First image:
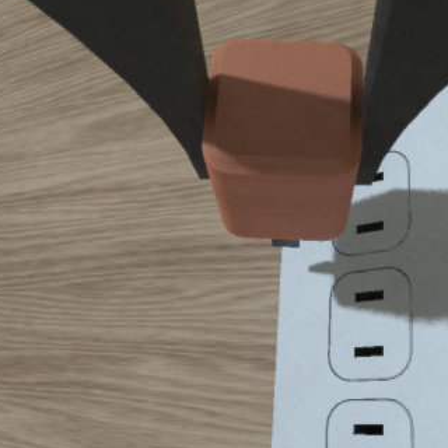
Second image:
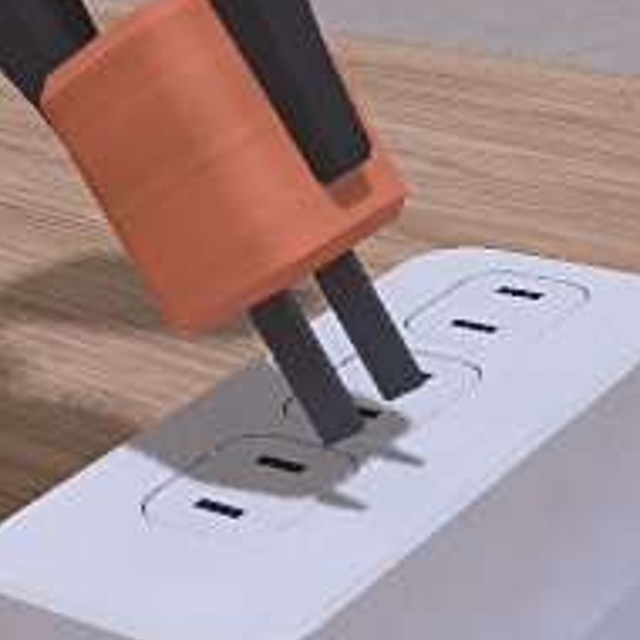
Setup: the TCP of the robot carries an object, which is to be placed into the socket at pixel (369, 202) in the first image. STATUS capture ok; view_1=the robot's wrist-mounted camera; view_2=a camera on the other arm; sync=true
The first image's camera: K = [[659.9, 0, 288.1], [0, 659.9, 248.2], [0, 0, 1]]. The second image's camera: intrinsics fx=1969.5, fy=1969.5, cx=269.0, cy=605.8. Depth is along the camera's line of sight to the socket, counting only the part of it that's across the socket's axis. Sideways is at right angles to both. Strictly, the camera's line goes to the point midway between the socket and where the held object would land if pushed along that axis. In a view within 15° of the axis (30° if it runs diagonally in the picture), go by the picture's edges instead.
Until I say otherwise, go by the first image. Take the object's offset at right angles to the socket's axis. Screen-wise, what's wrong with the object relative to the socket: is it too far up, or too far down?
It's too far down on the screen.
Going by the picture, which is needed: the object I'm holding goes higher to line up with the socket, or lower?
higher
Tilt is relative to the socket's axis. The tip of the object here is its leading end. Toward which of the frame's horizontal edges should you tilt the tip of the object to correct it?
Toward the top edge
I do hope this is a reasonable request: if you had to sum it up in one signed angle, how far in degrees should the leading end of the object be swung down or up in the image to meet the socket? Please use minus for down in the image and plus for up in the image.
+19.9°
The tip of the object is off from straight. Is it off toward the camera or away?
away
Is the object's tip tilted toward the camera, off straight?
No.
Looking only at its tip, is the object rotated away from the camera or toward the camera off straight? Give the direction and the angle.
Away from the camera, 25.1°
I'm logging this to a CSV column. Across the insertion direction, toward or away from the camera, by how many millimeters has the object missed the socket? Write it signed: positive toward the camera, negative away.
-9.0
